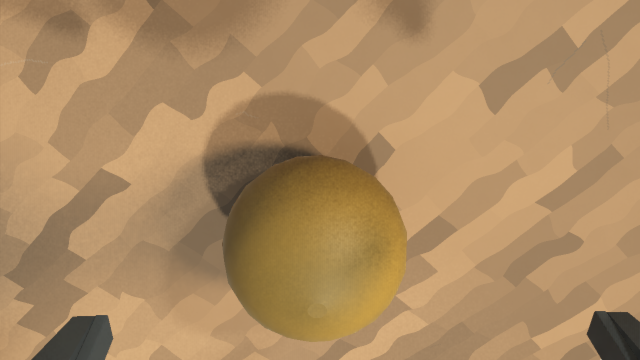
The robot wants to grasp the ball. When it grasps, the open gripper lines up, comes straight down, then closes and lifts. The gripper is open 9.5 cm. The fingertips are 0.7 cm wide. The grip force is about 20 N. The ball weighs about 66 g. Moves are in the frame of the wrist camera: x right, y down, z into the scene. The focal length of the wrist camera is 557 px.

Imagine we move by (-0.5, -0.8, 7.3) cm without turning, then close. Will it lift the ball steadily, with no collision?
Yes.

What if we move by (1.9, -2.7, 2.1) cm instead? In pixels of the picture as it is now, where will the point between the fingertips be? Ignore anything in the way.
(427, 188)

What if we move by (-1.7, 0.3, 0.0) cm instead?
(270, 336)

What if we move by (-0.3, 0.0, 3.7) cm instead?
(332, 287)

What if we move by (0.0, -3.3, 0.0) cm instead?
(353, 158)

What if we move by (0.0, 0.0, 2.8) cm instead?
(346, 294)

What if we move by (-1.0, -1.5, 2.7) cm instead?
(307, 234)

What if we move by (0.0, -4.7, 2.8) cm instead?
(346, 106)
